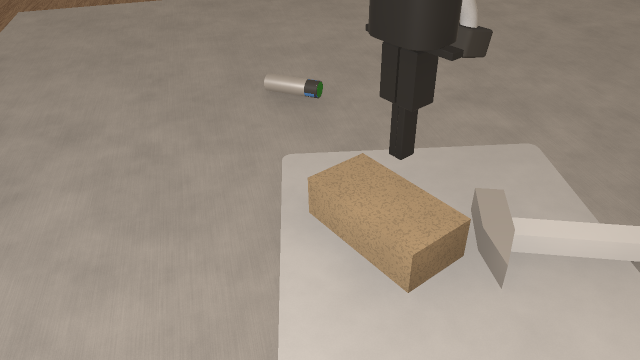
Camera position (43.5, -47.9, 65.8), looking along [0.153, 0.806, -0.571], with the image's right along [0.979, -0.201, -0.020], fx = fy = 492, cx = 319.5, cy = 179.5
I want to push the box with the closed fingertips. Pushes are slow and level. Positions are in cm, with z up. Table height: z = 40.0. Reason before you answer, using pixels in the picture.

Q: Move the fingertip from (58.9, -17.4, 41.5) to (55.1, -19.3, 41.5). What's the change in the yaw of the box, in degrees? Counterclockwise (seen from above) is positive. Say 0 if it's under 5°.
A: Center of mass: (382, 215)
Path: (433, 192) to (397, 212)
Looking along the push, its line passes 0.1 cm left of the center of mass.
That leaves almost no lever to turn it.
Answer: 0
